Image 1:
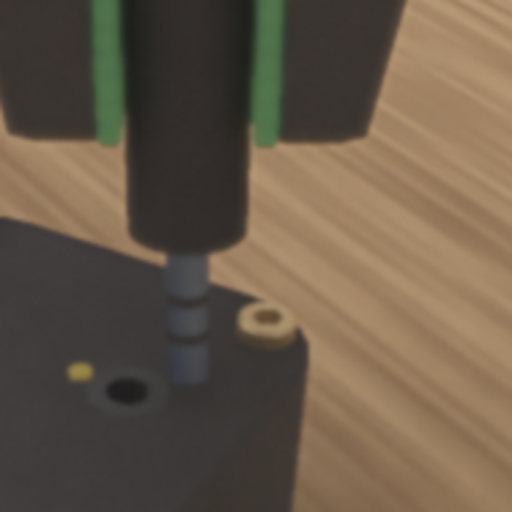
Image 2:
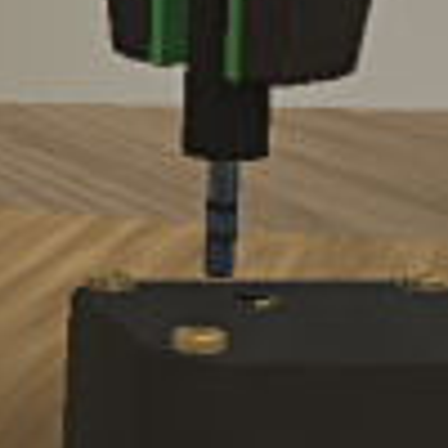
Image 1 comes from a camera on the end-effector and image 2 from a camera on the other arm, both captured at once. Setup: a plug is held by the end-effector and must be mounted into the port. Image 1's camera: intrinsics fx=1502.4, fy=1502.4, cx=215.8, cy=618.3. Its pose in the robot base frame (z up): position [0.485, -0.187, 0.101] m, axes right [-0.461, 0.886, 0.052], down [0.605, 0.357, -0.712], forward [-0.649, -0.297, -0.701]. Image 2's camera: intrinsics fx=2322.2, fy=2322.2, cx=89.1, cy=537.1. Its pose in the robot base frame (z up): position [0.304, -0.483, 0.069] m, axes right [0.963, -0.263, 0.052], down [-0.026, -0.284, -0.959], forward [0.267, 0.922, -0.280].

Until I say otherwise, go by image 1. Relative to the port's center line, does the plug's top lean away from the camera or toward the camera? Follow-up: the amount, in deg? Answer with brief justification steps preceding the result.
If it were straight, the plug would be seen about 55° from end-on
It's seen about 58° from end-on
Its top leans 58 - 55 = 3° away from the camera, so its tip points toward the camera
So: Away, 3 degrees
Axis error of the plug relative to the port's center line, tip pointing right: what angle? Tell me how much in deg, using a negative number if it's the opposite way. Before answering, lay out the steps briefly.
Tip at (187, 379)
20 mm back along its center line: (187, 155)
If it were straight, that would be at (197, 164)
The difference has a component of 9.7 px left
At about 12.99 px/mm, that's 9.7 / 12.99 = 0.7 mm
Its top leans asin(0.7 / 20) = 2° that way, so its tip points right
So: +2
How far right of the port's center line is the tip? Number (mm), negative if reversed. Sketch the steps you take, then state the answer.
Tip at (187, 379), port at (127, 391)
Gap along the axis ≈ 1.6 mm
Pushed straight in, it lands at (186, 394)
Its miss has a component of 58.9 px right
Scale that way ≈ 11.55 px/mm
Offset = 58.9 / 11.55 = 5.1 mm
So: +5.1
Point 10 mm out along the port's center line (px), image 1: (129, 291)
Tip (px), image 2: (218, 275)
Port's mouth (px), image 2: (250, 297)
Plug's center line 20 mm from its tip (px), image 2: (227, 99)
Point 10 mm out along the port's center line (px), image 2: (256, 208)
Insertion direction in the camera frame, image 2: [-0.05, 0.96, 0.28]
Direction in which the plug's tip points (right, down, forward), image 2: [-0.03, 0.94, 0.35]
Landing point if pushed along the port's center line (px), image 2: (217, 290)
